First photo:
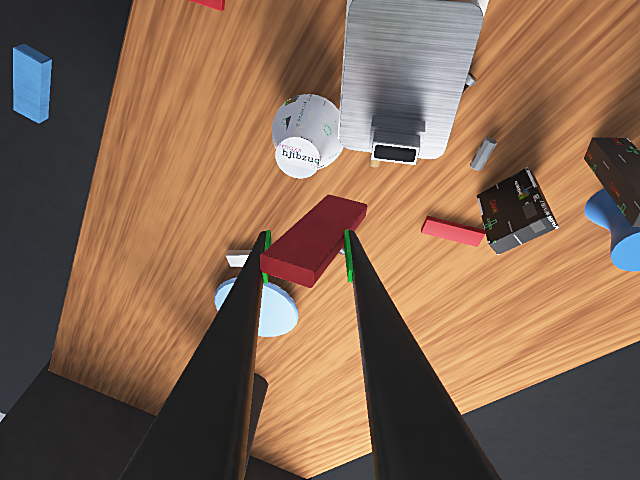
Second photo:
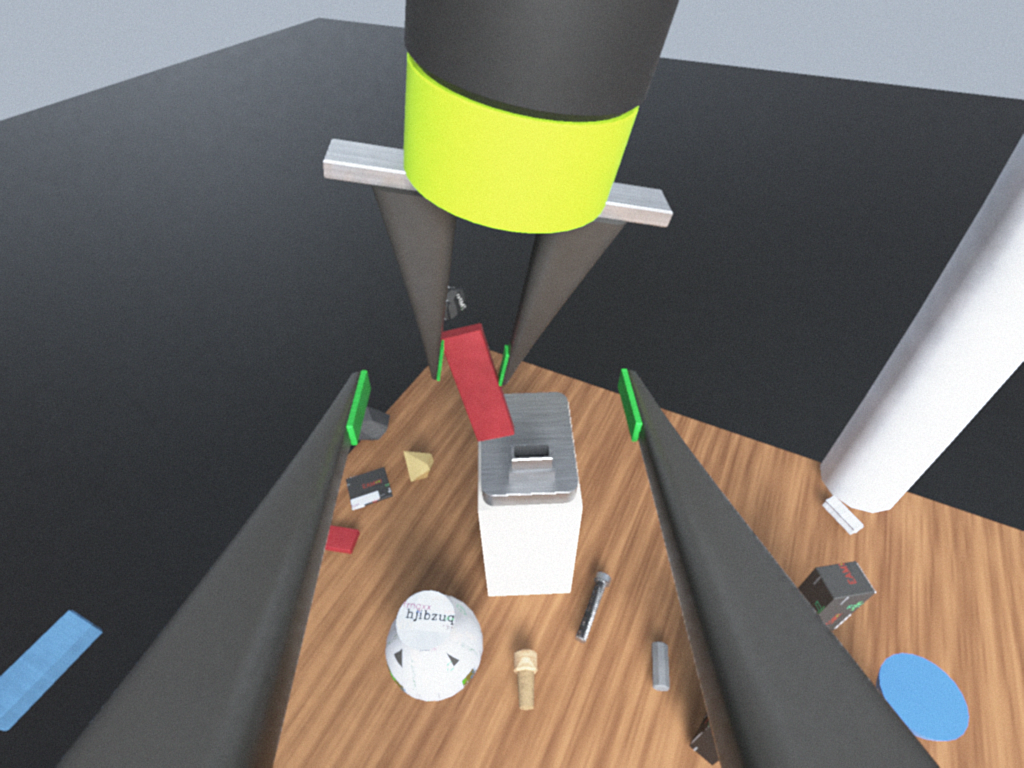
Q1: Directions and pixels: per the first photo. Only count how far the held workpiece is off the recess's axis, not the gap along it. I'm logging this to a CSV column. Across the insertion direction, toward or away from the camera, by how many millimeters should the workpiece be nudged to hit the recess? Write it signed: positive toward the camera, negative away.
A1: 9.4
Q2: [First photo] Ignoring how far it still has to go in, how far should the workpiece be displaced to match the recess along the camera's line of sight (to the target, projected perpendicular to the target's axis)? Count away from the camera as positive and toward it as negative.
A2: -9.4 mm
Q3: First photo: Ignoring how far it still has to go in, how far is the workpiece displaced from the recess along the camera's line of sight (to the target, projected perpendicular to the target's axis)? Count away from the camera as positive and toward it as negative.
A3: +9.4 mm
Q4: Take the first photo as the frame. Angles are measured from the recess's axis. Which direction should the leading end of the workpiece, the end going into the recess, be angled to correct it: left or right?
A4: left
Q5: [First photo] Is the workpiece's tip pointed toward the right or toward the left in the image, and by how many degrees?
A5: Toward the right, 13°
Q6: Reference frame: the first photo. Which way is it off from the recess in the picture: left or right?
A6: Left
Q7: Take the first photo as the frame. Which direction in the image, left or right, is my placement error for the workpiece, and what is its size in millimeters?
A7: Left, 18.8 mm
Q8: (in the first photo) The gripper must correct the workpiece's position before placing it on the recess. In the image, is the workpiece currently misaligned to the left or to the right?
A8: To the left
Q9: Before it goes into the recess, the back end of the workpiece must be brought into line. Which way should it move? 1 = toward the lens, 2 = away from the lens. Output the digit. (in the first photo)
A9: 2
